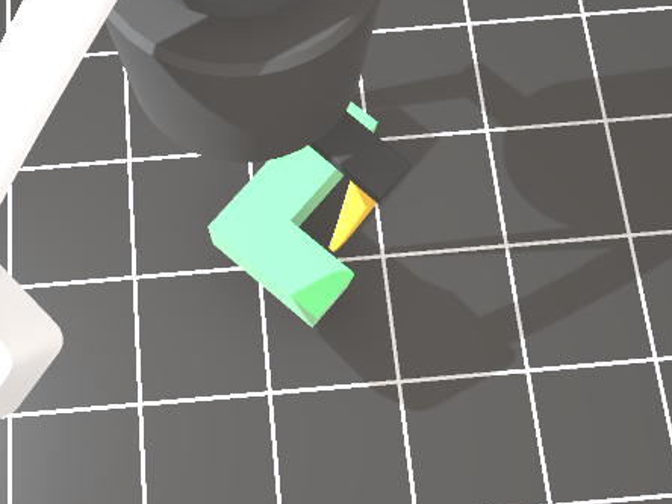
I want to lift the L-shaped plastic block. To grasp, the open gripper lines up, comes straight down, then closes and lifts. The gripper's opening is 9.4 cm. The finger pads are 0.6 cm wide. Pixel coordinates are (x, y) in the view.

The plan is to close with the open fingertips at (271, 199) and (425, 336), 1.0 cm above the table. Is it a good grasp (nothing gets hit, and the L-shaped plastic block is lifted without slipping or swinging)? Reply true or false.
false
